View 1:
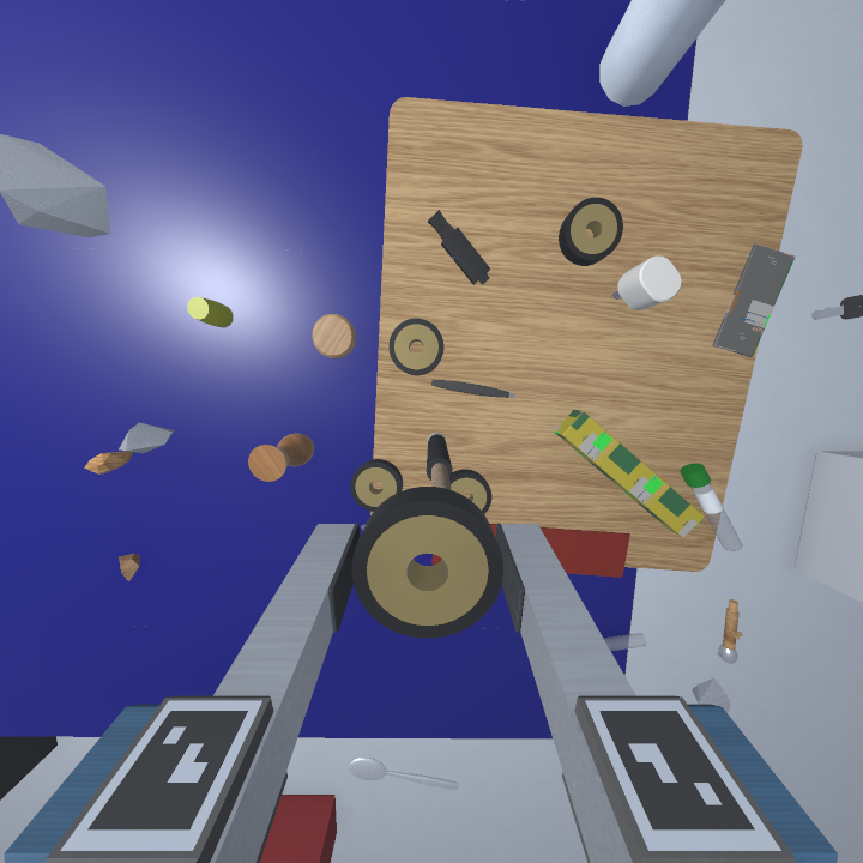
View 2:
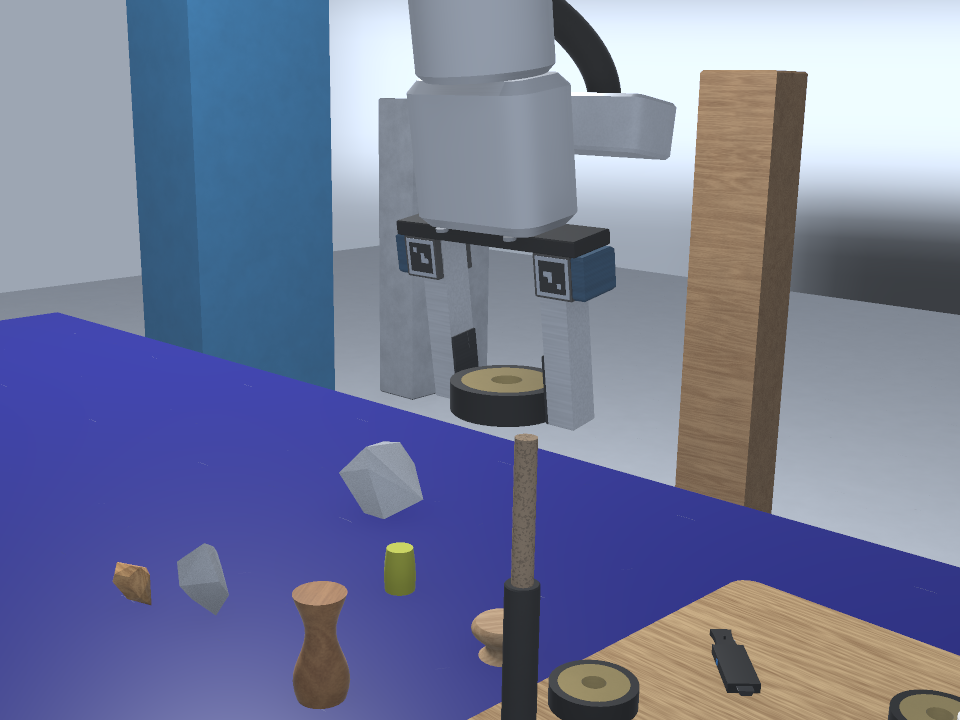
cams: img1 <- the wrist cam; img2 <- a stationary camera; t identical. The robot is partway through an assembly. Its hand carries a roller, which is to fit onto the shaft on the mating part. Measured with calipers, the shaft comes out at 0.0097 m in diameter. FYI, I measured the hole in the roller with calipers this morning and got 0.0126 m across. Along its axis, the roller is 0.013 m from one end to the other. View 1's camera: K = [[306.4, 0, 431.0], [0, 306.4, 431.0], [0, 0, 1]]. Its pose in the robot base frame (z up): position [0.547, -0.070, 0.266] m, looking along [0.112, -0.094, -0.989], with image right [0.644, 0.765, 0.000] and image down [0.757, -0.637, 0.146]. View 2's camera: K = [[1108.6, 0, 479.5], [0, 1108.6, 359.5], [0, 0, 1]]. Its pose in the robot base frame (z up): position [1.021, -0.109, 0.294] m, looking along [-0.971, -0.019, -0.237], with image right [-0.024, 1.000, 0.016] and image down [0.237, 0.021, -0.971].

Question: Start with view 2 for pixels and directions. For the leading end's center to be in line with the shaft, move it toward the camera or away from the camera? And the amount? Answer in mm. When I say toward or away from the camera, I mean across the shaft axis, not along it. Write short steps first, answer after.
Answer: View 2: leading end at x=506, y=409, shaft at x=526, y=437
View 1: leading end at x=427, y=549, shaft at x=443, y=518
Let g be the gap along the axis, d the offset away from view 2's camera, and s the offset to the right in view 2
s ≈ -8.3 mm
In view 2 it looks 10.8 mm out along the axis: 0.95 g + 0.3 d = 10.8
In view 1 it looks 9.7 mm out along the axis: 0.41 g - 0.76 d - 0.51 s = 9.7
Solving: g = 11.7 mm, d = -0.9 mm
=> 0.9 mm away

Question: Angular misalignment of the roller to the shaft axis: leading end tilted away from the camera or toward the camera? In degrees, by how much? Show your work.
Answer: If it were straight, the roller would be seen about 74° from end-on
It's seen about 73° from end-on
Its back end leans 74 - 73 = 1° toward the camera, so its leading end points away from the camera
=> 1 deg away
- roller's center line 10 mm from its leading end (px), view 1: x=427, y=566
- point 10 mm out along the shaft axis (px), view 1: x=445, y=530
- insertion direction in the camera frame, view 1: [0.00, -0.15, 0.99]
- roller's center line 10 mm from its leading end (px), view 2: x=506, y=386
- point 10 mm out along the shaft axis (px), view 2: x=526, y=413
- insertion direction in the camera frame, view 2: [-0.02, 0.97, 0.24]
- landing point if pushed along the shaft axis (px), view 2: x=505, y=437
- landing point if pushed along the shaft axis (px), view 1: x=428, y=533

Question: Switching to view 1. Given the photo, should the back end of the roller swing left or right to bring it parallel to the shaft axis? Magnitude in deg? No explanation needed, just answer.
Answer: 0 deg
